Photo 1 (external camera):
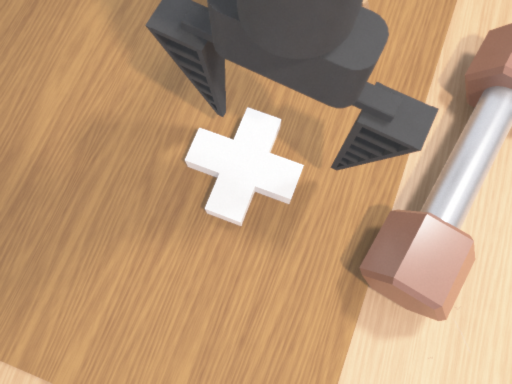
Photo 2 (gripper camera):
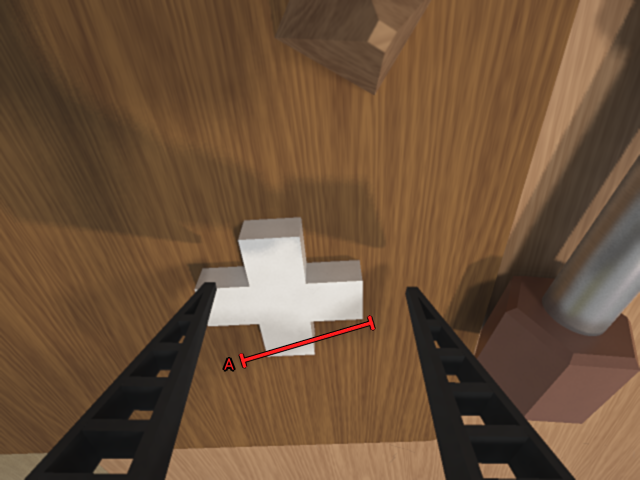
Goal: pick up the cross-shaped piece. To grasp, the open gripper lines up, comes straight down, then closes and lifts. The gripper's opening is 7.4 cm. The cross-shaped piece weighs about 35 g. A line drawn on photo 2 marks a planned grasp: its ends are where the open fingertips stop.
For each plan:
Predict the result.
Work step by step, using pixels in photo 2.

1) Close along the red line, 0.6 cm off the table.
Open fingertips: (242, 360) and (371, 322)
Way in: clear.
The fingers overlap it by 0.8 cm from their tips.
They meet a corner or a slope.
That's too steep for friction to hold.
Answer: It slips out as the fingers close.
